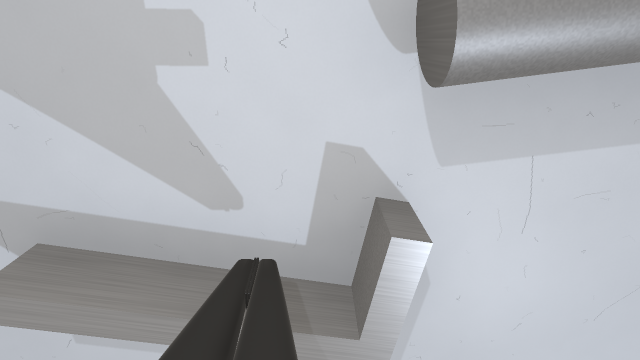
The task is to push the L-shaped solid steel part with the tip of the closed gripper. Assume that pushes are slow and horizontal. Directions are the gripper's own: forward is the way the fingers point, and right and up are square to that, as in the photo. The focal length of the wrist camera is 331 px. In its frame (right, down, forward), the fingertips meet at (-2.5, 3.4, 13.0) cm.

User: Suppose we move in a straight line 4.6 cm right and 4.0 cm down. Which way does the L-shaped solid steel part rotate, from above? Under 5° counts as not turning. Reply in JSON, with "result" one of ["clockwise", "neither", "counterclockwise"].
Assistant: {"result": "clockwise"}

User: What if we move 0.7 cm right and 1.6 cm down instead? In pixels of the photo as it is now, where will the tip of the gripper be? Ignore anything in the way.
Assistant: (276, 298)

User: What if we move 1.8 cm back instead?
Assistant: (248, 299)
